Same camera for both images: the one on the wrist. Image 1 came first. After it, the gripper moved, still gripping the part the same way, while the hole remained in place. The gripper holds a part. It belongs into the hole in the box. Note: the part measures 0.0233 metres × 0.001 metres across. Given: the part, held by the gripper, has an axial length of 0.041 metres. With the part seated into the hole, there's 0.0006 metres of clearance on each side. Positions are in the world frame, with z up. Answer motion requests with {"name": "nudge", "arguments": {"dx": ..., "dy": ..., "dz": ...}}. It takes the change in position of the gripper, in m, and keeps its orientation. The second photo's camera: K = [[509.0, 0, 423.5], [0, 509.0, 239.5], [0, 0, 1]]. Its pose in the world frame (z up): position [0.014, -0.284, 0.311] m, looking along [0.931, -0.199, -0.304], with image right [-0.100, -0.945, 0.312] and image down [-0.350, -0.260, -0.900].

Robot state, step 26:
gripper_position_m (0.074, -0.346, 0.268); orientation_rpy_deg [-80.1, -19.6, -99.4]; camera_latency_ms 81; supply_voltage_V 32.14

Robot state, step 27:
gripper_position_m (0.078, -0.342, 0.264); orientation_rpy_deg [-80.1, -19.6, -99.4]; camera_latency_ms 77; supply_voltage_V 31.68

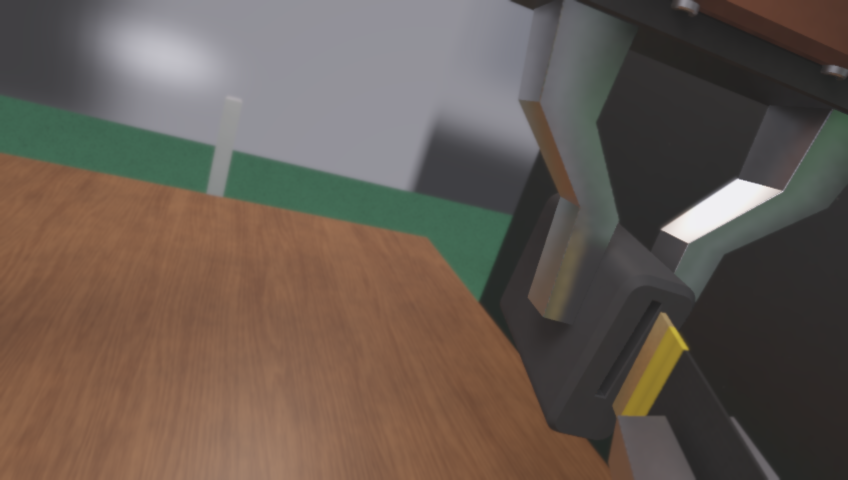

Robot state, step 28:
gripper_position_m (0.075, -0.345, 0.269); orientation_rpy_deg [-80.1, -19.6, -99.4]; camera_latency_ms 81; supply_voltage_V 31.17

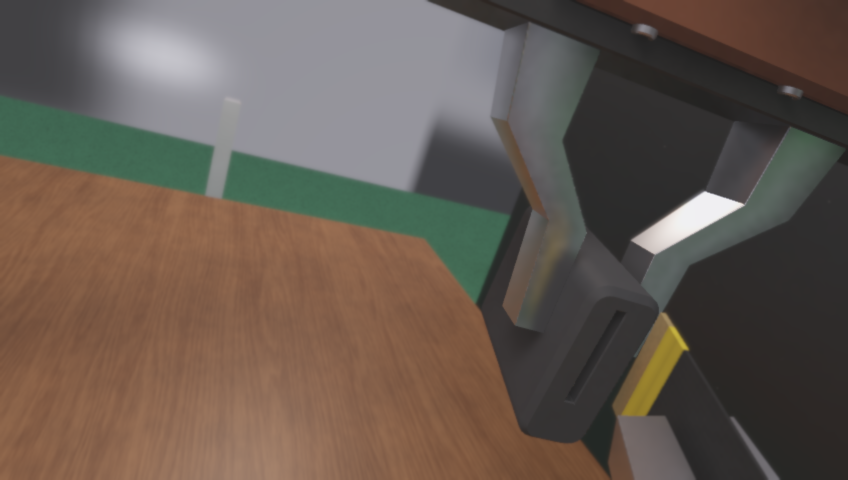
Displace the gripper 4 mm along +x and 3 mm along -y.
{"name": "nudge", "arguments": {"dx": 0.004, "dy": -0.003, "dz": 0.000}}

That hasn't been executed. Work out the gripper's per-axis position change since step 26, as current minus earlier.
(0.001, 0.001, 0.001)

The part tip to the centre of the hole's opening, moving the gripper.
{"name": "nudge", "arguments": {"dx": 0.012, "dy": 0.000, "dz": -0.007}}
